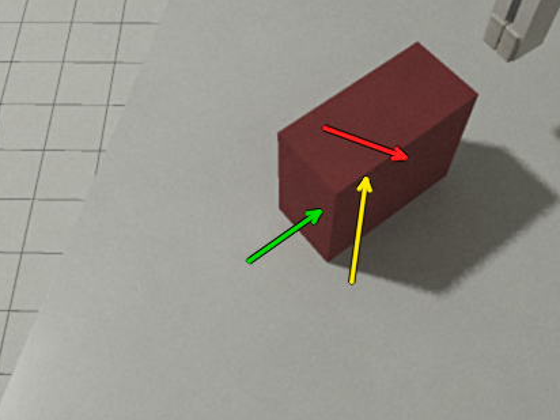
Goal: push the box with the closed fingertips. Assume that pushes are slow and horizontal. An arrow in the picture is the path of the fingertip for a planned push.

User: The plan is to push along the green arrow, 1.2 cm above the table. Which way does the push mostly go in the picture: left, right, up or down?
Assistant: right

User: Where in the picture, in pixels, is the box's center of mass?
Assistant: (370, 156)

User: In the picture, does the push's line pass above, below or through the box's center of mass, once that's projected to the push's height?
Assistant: Through it

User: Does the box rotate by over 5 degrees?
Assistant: No
